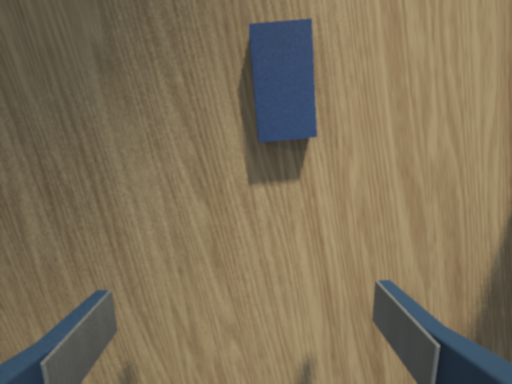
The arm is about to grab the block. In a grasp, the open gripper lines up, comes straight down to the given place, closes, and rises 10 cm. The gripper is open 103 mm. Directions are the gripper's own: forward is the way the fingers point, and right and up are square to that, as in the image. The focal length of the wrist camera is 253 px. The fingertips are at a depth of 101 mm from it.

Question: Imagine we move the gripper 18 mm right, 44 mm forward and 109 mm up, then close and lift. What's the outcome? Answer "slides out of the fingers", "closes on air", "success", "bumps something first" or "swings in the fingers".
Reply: success

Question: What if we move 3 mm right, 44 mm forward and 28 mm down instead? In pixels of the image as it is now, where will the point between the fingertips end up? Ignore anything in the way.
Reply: [252, 300]
